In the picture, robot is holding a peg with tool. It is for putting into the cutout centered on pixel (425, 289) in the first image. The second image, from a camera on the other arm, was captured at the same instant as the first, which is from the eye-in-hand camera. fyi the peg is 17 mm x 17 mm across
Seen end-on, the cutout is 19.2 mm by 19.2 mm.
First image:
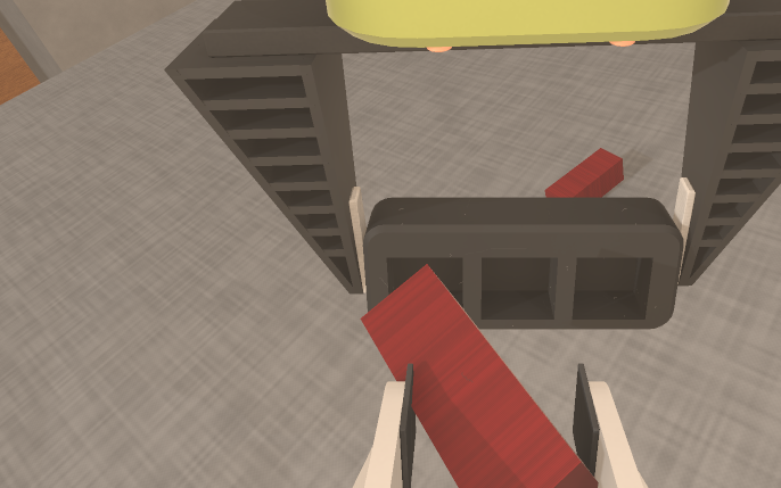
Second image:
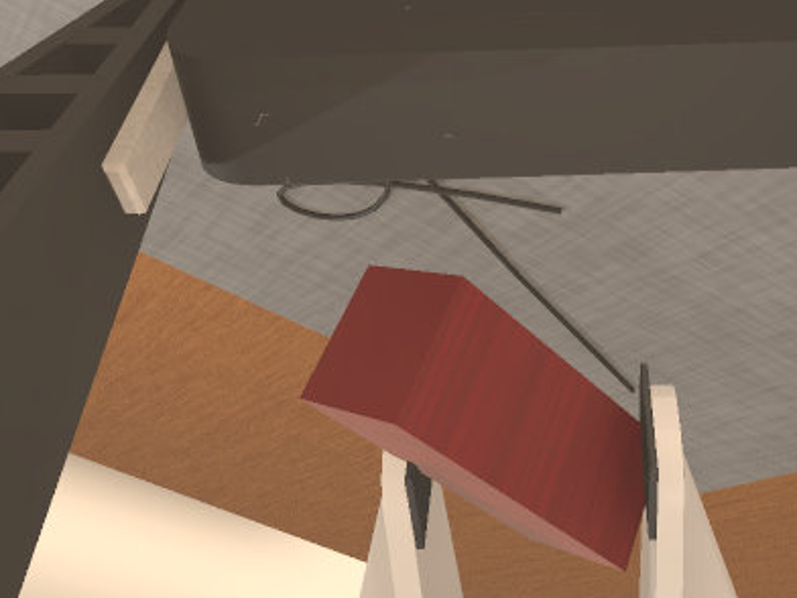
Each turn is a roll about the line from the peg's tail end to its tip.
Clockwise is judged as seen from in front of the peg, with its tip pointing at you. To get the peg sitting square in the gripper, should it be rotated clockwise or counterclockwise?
counterclockwise
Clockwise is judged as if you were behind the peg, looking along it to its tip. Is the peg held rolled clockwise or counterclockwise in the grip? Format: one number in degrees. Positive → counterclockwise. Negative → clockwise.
+26
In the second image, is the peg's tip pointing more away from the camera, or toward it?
toward
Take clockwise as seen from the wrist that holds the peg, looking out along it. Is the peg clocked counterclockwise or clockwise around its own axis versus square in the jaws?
counterclockwise
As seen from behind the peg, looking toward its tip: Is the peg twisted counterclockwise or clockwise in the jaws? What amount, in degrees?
26° counterclockwise
